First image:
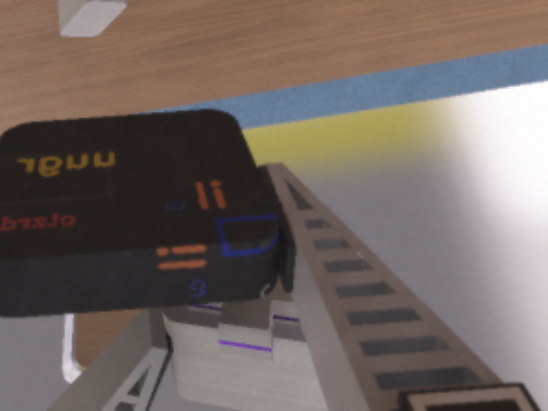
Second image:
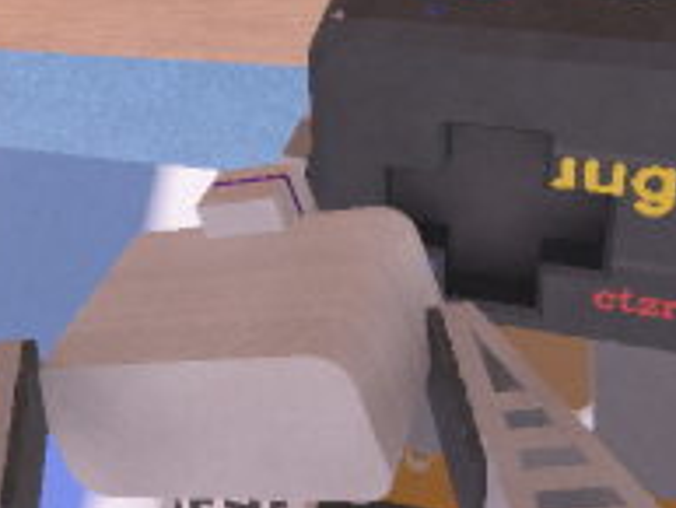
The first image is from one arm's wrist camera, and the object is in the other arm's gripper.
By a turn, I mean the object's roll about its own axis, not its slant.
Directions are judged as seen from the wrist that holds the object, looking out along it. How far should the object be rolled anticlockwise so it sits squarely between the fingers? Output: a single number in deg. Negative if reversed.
-19
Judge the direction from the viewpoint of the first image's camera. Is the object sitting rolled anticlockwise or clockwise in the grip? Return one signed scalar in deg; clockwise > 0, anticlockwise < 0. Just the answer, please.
19
